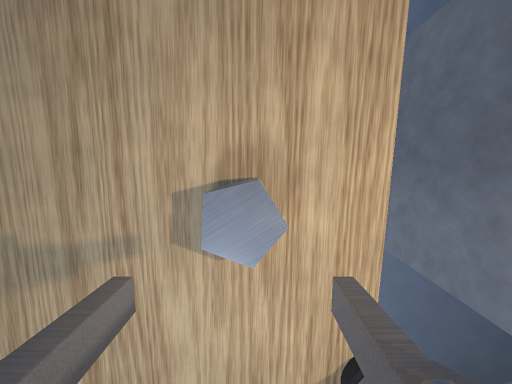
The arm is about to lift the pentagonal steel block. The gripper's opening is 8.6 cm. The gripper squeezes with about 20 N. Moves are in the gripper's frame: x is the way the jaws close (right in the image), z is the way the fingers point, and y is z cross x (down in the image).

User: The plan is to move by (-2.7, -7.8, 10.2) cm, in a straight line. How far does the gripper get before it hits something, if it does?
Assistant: All the way

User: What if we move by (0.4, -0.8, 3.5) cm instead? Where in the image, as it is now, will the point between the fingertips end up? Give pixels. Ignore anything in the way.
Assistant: (245, 245)

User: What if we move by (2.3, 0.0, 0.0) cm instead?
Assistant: (286, 294)
